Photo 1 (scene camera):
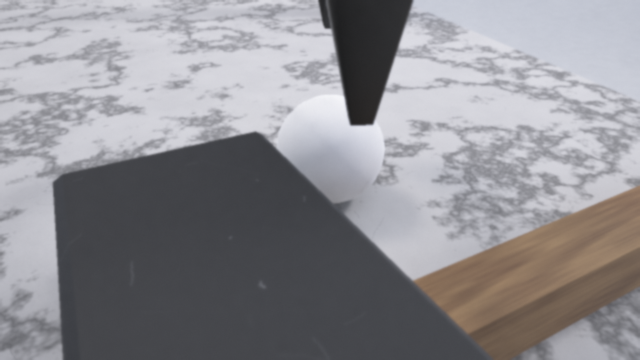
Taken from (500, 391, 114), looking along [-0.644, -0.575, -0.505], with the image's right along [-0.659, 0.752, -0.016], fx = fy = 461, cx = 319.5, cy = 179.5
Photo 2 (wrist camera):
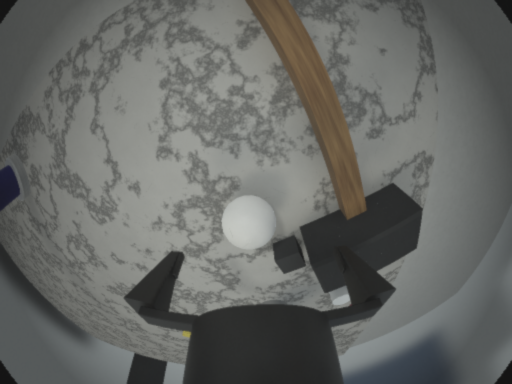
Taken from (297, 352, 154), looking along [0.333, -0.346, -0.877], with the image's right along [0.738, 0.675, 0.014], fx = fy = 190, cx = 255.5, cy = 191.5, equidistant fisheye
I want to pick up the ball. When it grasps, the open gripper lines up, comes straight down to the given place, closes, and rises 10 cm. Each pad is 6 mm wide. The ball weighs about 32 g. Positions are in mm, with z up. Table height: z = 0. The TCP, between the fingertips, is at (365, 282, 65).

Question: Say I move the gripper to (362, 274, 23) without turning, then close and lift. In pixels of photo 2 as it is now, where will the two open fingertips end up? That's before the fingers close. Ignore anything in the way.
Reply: (190, 222) and (309, 219)

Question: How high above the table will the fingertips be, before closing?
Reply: 23 mm

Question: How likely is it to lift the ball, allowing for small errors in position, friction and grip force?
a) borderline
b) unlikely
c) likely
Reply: c
